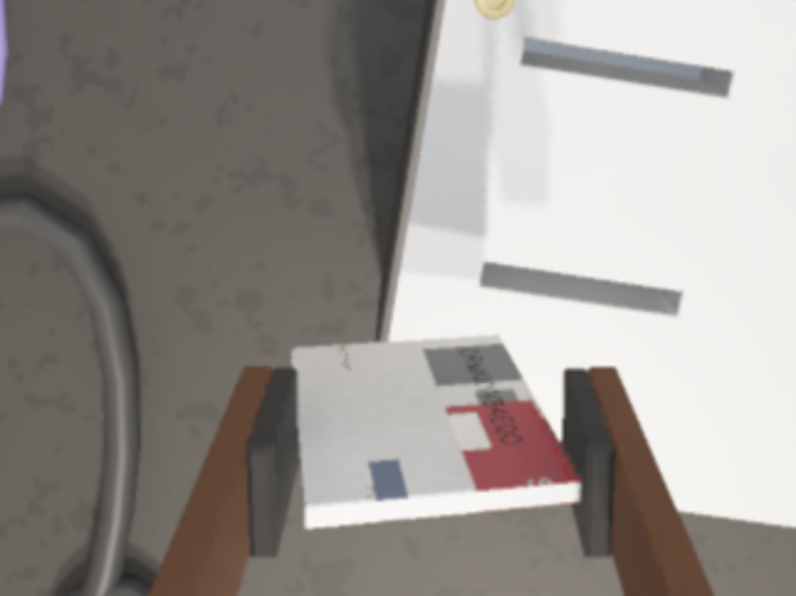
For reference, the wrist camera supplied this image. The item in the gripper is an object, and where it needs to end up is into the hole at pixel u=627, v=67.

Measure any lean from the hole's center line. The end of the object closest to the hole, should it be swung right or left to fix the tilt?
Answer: It should be swung right.
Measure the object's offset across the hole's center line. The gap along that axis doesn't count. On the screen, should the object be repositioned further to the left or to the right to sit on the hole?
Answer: It should be repositioned further to the right.
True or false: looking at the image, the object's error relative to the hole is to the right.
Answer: False
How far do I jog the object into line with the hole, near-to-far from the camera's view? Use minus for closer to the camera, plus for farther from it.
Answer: -21.5 mm
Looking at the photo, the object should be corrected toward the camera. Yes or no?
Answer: Yes
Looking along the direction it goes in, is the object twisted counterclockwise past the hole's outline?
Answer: Yes.
